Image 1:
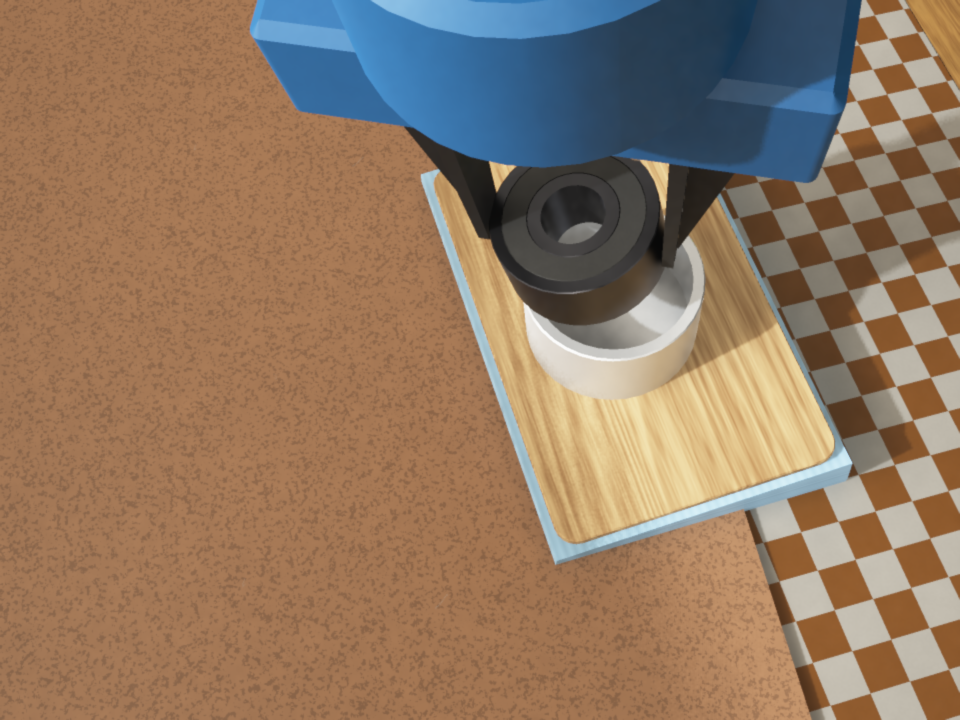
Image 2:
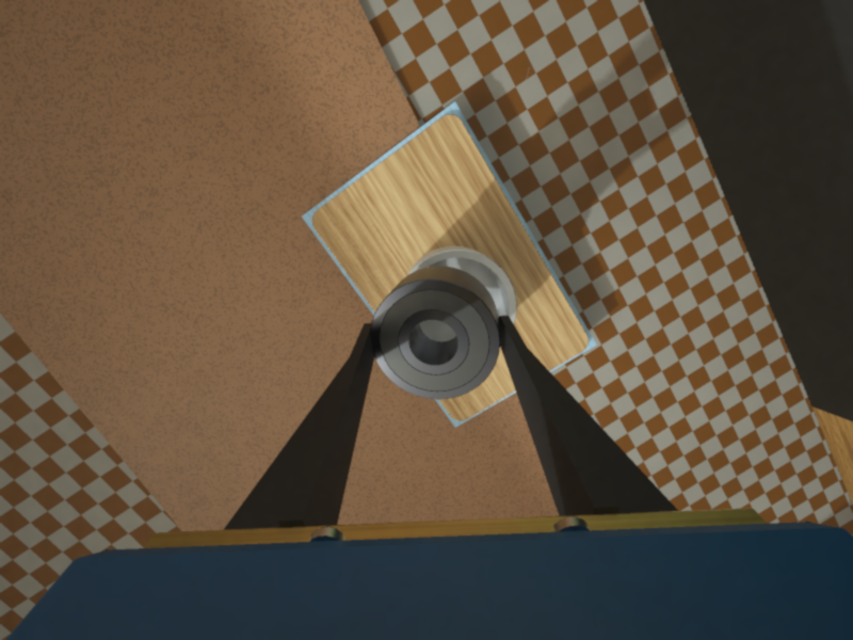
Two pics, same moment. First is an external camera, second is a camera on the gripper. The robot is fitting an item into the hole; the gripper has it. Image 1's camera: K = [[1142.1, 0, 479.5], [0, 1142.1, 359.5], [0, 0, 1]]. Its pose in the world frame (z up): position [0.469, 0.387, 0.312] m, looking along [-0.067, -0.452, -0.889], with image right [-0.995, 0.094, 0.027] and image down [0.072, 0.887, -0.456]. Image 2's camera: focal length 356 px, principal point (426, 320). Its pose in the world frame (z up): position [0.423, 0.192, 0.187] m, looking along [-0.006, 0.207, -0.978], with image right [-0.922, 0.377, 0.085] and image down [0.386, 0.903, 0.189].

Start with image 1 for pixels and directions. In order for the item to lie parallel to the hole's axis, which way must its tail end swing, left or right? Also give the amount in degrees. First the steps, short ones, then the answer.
Leading end at (586, 250)
20 mm back along its center line: (573, 215)
If it were straight, that would be at (586, 210)
The difference has a component of 13.0 px left
At about 3.94 px/mm, that's 13.0 / 3.94 = 3.3 mm
Its tail end leans asin(3.3 / 20) = 9° that way, so its leading end points right
Answer: 9 deg right
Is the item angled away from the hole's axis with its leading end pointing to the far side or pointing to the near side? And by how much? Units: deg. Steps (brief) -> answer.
If it were straight, the item would be seen about 31° from end-on
It's seen about 28° from end-on
Its tail end leans 31 - 28 = 3° to the near side, so its leading end points to the far side
Answer: 3 deg to the far side
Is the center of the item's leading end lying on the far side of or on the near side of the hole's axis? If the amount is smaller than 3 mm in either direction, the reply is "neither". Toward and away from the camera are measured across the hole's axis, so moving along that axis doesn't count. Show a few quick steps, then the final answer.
Image 1: leading end at (586, 250), hole at (612, 277)
Image 2: leading end at (440, 321), hole at (456, 310)
Let g be the gap along the axis, d the offset away from image 1's camera, and s the offset to the right in image 1
s ≈ -7.5 mm
In image 1 it looks 7.2 mm out along the axis: 0.49 g + 0.87 d + 0.02 s = 7.2
In image 2 it looks 2.4 mm out along the axis: 0.24 g - 0.97 d + 0.09 s = 2.4
Solving: g = 14.3 mm, d = 0.4 mm
Answer: neither
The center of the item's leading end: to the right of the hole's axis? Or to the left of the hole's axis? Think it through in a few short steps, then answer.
Leading end at (586, 250), hole at (612, 277)
Gap along the axis ≈ 14.4 mm
Pushed straight in, it lands at (586, 276)
Its miss has a component of 26.8 px left
Scale that way ≈ 3.57 px/mm
Offset = 26.8 / 3.57 = 7.5 mm
Answer: left
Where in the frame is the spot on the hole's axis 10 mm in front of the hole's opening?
(613, 259)
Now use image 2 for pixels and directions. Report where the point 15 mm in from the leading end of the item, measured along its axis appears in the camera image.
(435, 336)
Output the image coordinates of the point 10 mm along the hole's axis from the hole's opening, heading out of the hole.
(458, 316)
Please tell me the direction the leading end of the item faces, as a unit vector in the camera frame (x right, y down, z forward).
[0.16, -0.35, 0.92]
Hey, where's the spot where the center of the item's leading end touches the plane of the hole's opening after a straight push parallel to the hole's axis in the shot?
(439, 313)
